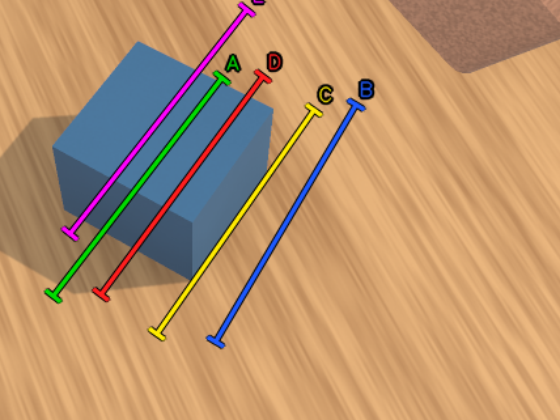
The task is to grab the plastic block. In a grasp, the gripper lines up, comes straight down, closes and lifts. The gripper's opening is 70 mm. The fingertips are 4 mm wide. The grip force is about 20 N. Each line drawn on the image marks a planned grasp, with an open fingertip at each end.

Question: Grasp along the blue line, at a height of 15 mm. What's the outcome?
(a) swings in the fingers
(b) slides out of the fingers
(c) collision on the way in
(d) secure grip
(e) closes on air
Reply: e
